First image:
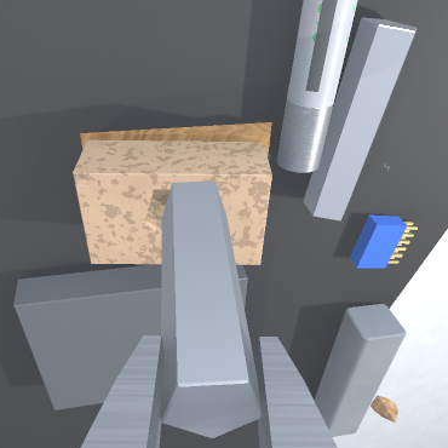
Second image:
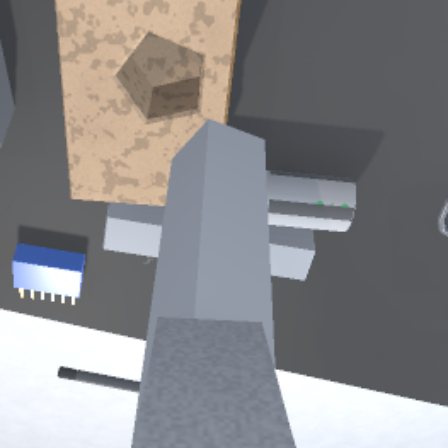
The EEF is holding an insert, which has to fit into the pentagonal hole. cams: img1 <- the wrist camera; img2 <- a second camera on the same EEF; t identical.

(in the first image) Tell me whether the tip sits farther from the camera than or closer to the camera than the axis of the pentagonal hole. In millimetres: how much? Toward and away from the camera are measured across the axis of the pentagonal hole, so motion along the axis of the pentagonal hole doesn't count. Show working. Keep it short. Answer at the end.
The first image: tip at [194, 206], pentagonal hole at [172, 213]
The second image: tip at [221, 161], pentagonal hole at [161, 80]
Let g be the gap along the axis, d the offset away from the first image's camera, and s the offset to the right in the first image
s ≈ 8.4 mm
In the first image it looks -3.2 mm out along the axis: 0.51 g + 0.86 d - 0.04 s = -3.2
In the second image it looks 18.2 mm across the axis (right is positive): -1.0 d + 0.07 s = 18.2
Solving: g = 24.1 mm, d = -17.6 mm
Final answer: Closer, 17.6 mm
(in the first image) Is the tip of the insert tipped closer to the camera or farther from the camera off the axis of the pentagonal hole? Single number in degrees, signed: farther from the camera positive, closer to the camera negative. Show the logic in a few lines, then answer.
Tip at [194, 206]
50 mm back along its center line: [202, 299]
If it were straight, that would be at [193, 297]
The difference has a component of 2.1 px farther from the camera
At about 2.65 px/mm, that's 2.1 / 2.65 = 0.8 mm
Its tail end leans asin(0.8 / 50) = 1° that way, so its tip points closer to the camera
Final answer: -1
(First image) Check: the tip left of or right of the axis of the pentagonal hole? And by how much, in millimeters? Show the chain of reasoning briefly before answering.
Tip at [194, 206], pentagonal hole at [172, 213]
Gap along the axis ≈ 24.1 mm
Pushed straight in, it lands at [194, 176]
Its miss has a component of 20.0 px right
Scale that way ≈ 2.39 px/mm
Offset = 20.0 / 2.39 = 8.4 mm
Final answer: Right, 8.4 mm
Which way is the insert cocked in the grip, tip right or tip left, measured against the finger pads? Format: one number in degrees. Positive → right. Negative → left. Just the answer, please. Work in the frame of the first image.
-5
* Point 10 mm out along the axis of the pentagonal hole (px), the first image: [171, 226]
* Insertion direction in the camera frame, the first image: [-0.01, -0.69, 0.73]
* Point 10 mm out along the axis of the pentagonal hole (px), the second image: [159, 96]
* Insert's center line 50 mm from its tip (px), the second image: [215, 300]
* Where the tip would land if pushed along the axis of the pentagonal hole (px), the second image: [221, 117]
